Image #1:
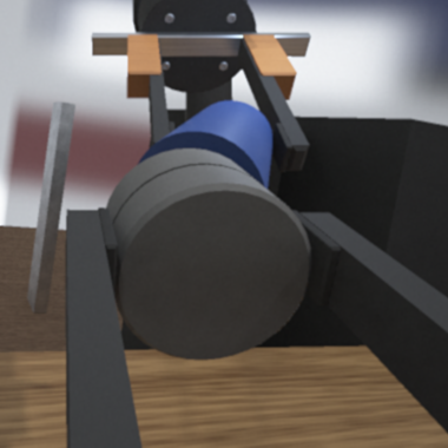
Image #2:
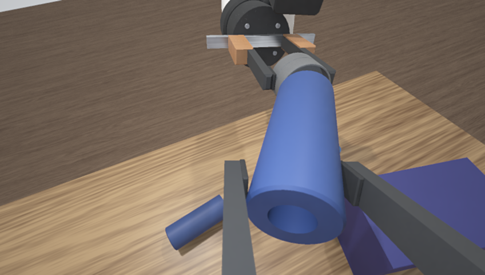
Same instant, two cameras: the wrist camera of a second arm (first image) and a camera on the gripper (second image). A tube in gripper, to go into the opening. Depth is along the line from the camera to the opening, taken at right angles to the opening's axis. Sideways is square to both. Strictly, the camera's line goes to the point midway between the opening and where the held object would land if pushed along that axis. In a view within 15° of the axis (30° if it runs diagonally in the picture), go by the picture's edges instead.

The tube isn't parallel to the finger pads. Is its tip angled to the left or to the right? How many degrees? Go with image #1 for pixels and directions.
Left, 18°

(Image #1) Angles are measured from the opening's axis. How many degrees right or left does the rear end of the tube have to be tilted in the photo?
26° left.

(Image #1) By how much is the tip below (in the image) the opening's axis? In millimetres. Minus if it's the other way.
-1.9

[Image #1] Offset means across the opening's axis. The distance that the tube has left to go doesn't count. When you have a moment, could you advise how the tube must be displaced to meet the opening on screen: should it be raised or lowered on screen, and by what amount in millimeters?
Lowered, 1.9 mm

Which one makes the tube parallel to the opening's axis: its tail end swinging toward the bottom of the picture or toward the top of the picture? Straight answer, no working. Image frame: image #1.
Up

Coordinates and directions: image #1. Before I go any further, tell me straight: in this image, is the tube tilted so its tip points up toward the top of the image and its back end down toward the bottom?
Yes

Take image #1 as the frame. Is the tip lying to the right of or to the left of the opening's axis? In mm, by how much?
Right, 6.4 mm

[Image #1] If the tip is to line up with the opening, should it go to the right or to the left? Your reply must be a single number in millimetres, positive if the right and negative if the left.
-6.4
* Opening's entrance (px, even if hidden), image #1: [182, 224]
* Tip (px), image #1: [194, 196]
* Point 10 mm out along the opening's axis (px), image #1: [172, 208]
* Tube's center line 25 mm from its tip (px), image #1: [208, 174]
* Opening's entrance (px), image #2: [305, 90]
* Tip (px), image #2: [304, 96]
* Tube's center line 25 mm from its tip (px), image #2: [302, 118]
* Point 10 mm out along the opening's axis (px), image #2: [311, 97]
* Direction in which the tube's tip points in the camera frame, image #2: [0.26, -0.62, 0.74]
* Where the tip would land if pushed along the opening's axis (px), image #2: [297, 88]
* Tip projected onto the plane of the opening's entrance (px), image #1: [209, 216]

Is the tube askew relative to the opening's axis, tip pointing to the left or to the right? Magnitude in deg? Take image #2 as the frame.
Right, 20°

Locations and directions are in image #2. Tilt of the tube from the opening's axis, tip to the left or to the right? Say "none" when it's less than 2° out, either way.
Right

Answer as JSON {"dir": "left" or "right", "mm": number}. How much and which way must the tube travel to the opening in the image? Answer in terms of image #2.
{"dir": "right", "mm": 2.9}

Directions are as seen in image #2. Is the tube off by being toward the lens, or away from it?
Toward the lens, 6.0 mm.

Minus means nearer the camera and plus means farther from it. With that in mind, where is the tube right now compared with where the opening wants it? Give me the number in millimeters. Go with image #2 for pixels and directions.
-6.0 mm
